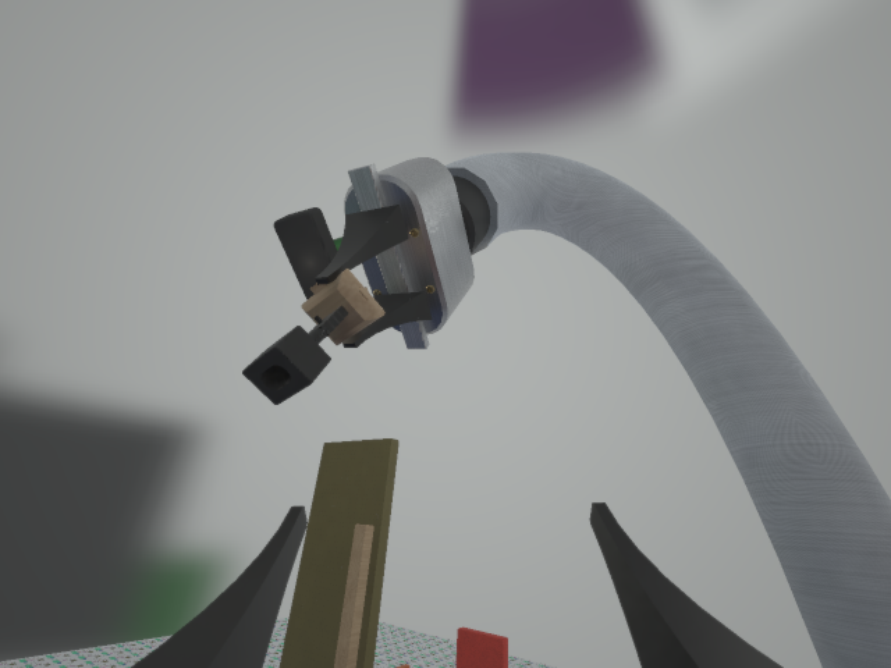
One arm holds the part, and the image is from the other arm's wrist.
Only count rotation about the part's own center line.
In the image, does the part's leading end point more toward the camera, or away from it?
toward
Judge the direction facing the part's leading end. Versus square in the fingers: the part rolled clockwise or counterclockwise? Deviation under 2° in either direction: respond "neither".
counterclockwise
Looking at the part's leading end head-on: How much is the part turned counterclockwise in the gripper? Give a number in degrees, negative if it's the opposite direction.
24
